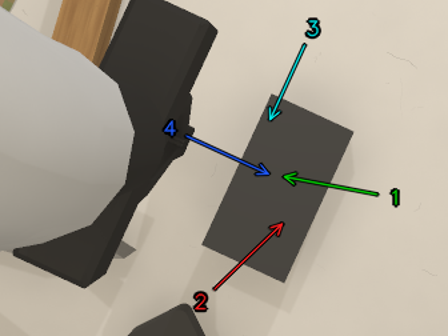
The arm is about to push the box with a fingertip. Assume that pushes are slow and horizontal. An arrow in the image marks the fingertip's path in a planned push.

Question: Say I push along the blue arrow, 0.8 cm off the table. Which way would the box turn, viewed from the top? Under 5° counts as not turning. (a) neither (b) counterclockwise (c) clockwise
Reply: a
